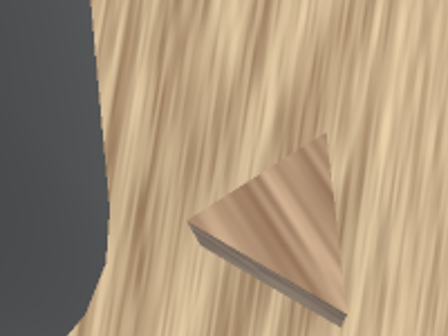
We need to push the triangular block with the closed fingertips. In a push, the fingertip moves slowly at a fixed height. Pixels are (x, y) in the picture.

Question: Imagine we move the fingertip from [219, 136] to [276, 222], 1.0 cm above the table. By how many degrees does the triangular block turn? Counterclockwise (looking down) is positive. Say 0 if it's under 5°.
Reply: 0
